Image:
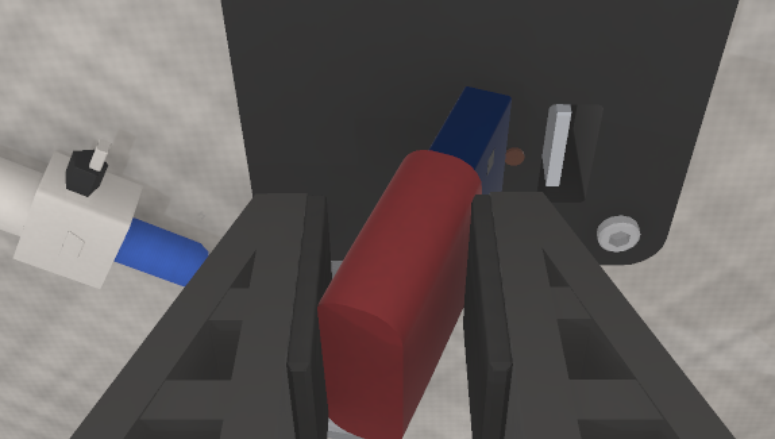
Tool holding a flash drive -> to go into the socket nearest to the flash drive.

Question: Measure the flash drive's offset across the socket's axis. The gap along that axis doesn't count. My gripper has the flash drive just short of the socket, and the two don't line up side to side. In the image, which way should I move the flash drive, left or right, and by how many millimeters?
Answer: Right, 7.8 mm

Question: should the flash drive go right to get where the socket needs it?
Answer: yes

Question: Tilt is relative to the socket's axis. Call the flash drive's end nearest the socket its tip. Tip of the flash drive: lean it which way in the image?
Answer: Left

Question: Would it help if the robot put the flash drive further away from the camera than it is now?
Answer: Yes

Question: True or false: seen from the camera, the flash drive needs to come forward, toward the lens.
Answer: False

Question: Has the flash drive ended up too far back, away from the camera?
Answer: No
